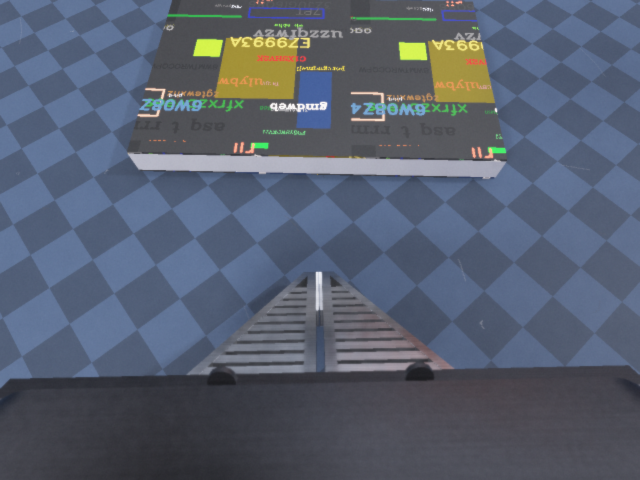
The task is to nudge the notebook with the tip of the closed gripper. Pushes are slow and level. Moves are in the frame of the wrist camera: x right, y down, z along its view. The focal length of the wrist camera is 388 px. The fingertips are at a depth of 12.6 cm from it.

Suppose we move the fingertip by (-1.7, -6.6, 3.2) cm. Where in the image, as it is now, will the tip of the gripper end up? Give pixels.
(275, 107)

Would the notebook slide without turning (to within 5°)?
No
